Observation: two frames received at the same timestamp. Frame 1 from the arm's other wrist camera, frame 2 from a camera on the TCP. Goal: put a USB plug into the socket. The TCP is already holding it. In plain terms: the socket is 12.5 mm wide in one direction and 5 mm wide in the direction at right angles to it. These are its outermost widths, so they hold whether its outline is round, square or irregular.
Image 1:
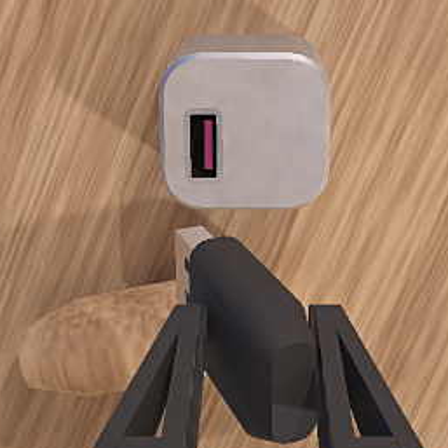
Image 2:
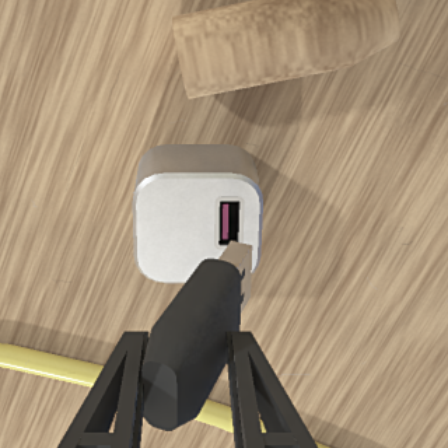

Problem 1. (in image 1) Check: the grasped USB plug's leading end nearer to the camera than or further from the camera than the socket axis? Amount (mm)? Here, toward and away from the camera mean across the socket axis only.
further, 8 mm

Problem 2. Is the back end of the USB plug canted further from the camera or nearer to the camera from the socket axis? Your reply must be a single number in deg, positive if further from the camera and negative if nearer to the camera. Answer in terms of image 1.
-4.8

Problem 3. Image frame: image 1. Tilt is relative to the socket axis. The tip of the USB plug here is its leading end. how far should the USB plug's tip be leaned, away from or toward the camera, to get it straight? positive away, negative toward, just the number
-4.8°

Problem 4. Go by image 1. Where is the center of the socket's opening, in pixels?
(203, 146)

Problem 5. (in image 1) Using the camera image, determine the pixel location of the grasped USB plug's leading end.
(189, 264)

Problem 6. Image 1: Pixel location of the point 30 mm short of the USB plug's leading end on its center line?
(265, 358)

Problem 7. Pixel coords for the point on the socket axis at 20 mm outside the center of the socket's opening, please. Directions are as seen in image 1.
(196, 182)

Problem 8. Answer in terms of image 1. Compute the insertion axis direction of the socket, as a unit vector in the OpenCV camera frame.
[0.00, -0.20, 0.98]

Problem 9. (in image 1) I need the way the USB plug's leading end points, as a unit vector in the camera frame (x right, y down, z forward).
[-0.38, -0.18, 0.91]

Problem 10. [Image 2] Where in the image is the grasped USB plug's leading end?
(241, 269)

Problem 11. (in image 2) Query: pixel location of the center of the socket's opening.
(229, 223)

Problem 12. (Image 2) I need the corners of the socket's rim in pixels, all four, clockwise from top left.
(219, 200), (240, 200), (238, 245), (218, 245)

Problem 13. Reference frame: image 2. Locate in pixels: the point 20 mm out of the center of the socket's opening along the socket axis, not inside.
(234, 265)

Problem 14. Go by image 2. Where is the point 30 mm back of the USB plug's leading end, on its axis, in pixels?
(181, 362)

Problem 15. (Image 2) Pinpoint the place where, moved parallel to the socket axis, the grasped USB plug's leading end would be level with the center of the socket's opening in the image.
(230, 194)

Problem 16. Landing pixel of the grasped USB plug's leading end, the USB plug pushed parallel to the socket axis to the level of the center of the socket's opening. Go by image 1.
(202, 186)
